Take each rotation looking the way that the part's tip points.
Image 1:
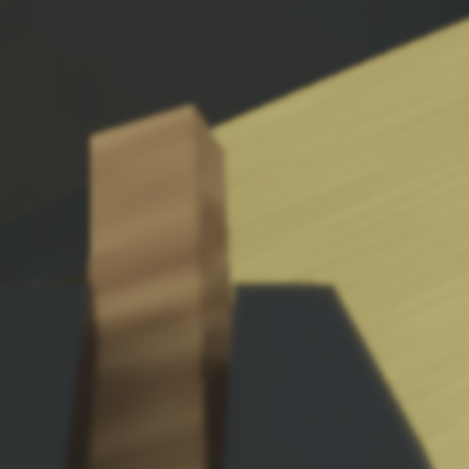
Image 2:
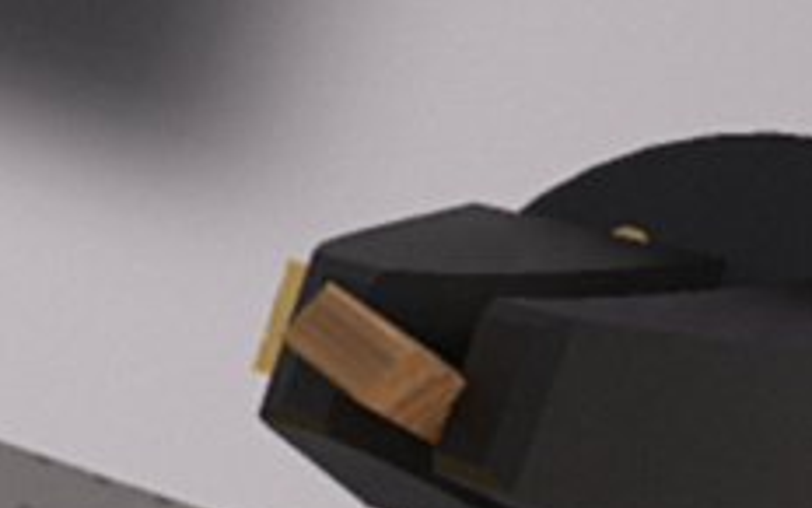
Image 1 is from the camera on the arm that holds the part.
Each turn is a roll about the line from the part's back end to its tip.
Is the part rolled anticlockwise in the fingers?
Yes

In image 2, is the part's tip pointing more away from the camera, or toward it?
Toward

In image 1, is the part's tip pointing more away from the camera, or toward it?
Away
